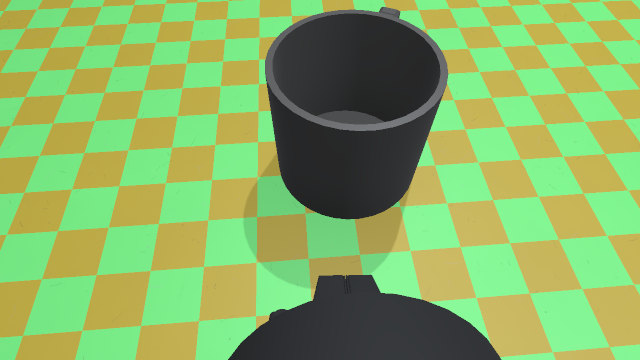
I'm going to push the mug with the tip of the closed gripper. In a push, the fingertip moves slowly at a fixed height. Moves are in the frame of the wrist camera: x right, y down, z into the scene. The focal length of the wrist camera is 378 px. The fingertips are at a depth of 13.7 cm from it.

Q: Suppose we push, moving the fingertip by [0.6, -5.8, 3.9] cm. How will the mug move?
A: It slides along with almost no turn.
